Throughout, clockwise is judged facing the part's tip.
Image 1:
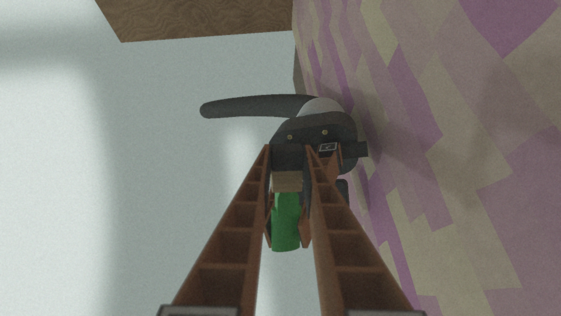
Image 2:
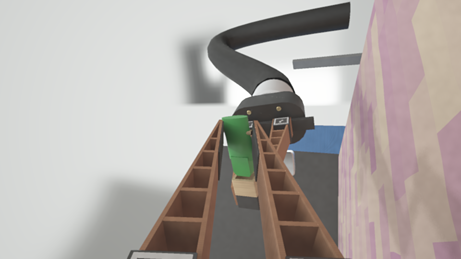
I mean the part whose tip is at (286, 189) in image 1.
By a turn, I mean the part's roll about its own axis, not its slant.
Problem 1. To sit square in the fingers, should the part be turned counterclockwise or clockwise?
clockwise
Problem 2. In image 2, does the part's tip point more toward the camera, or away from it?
away
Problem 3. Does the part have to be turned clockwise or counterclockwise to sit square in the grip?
clockwise
